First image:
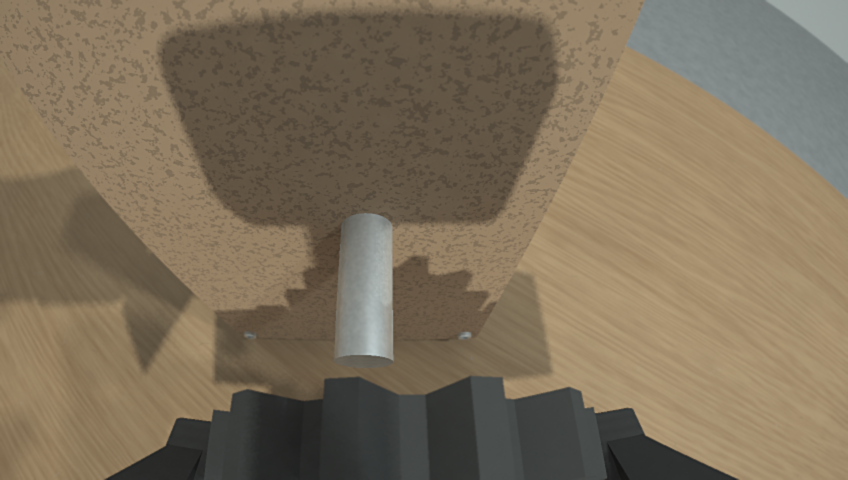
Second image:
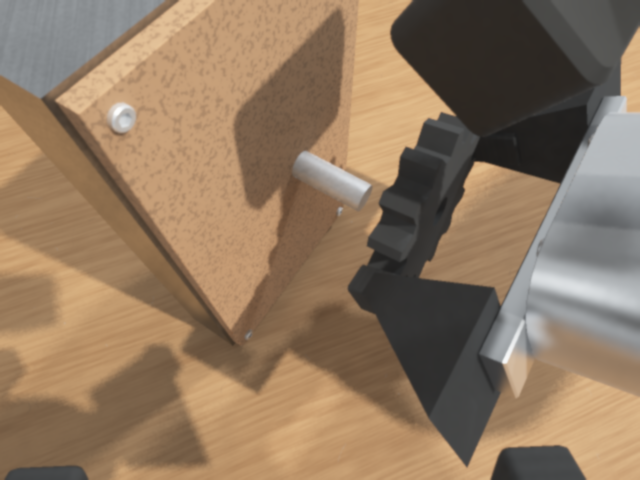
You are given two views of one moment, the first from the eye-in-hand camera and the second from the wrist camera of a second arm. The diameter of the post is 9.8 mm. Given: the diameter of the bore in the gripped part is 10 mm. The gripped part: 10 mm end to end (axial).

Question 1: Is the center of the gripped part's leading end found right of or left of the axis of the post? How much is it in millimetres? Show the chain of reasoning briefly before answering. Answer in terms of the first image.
Leading end at (404, 439), post at (363, 361)
Gap along the axis ≈ 13.0 mm
Pushed straight on, it lands at (402, 358)
Its miss has a component of 38.4 px right
Scale that way ≈ 6.14 px/mm
Offset = 38.4 / 6.14 = 6.3 mm
Answer: Right, 6.3 mm

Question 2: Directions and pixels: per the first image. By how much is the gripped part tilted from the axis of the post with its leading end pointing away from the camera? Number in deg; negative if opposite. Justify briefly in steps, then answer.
If it were straight, the gripped part would be seen about 88° from end-on
It's seen about 78° from end-on
Its back end leans 88 - 78 = 10° toward the camera, so its leading end points away from the camera
Answer: +10

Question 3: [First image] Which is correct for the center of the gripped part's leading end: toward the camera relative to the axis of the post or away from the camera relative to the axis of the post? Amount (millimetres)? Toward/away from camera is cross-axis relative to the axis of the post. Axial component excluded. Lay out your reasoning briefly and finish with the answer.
The first image: leading end at (404, 439), post at (363, 361)
The second image: leading end at (410, 199), post at (365, 198)
Let g be the gap along the axis, d the offset away from the first image's camera, and s the offset to the right in the first image
s ≈ 6.3 mm
In the first image it looks 12.0 mm out along the axis: 0.97 g + 0.23 d - 0.01 s = 12.0
In the second image it looks -6.5 mm across the axis (down is positive): 0.55 d - 0.83 s = -6.5
Solving: g = 13.0 mm, d = -2.3 mm
Answer: Toward, 2.3 mm
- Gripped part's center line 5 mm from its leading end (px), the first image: (405, 470)
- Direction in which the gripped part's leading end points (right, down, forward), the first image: [-0.04, -0.77, 0.63]
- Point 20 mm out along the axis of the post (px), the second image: (419, 227)
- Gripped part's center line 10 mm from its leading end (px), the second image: (438, 211)
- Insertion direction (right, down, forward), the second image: [-0.84, -0.48, 0.26]
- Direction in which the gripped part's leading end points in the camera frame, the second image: [-0.82, -0.40, 0.40]
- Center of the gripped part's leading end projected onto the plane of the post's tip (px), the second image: (375, 181)
